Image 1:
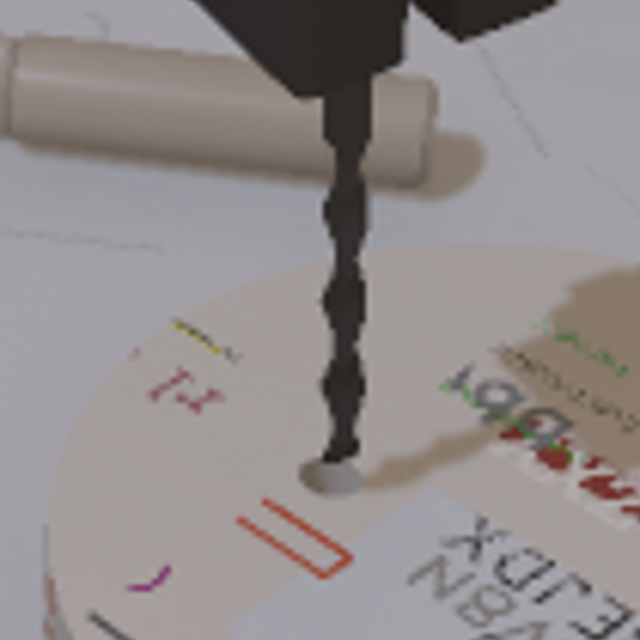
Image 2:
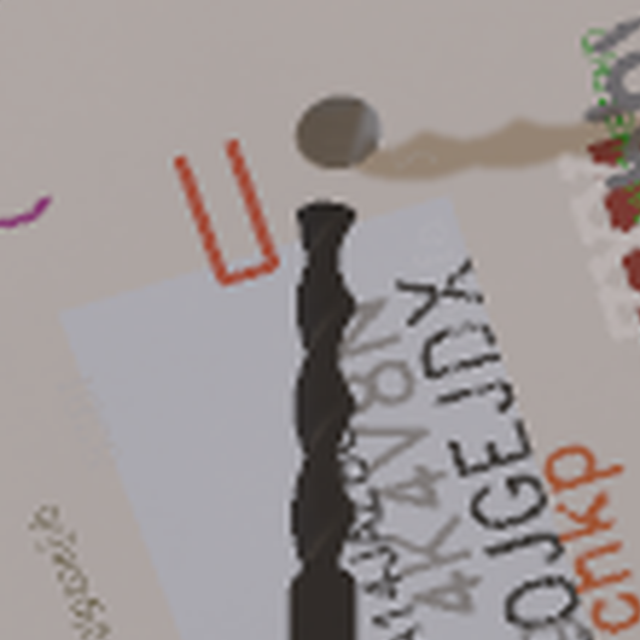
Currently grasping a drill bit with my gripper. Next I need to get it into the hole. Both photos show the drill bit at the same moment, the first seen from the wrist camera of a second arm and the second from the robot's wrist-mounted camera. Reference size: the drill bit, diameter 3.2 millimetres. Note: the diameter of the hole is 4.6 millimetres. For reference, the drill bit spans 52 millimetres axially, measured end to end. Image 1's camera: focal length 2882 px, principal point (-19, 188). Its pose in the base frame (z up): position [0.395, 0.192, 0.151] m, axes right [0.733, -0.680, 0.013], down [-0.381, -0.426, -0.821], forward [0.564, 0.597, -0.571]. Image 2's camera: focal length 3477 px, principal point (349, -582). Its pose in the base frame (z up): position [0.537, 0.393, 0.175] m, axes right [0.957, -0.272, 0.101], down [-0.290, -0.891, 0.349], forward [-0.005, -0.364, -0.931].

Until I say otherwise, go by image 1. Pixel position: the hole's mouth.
(331, 475)

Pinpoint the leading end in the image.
(340, 454)

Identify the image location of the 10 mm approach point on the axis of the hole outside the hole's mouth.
(343, 368)

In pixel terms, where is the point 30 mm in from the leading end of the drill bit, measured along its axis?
(347, 122)

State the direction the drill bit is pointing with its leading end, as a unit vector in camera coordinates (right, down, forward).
[0.06, 0.78, 0.63]

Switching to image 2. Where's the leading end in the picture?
(327, 212)

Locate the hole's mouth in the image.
(339, 134)

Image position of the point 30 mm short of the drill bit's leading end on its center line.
(323, 607)

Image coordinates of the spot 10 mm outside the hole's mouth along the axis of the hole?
(358, 240)

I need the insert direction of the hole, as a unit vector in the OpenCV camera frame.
[-0.10, -0.35, 0.93]

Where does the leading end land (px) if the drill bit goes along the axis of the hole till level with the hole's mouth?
(320, 170)

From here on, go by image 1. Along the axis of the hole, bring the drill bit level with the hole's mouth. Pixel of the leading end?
(336, 497)

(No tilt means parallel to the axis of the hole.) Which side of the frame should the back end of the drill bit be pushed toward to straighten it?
Right

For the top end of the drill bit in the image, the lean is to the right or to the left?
left

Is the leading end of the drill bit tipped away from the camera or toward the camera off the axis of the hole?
away

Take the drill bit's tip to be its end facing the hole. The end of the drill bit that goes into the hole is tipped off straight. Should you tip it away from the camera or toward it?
toward

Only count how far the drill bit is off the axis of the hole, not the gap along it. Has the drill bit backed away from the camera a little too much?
No

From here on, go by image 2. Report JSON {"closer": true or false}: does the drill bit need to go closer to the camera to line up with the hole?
{"closer": true}

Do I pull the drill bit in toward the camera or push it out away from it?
Pull it in toward the camera, 2 mm.
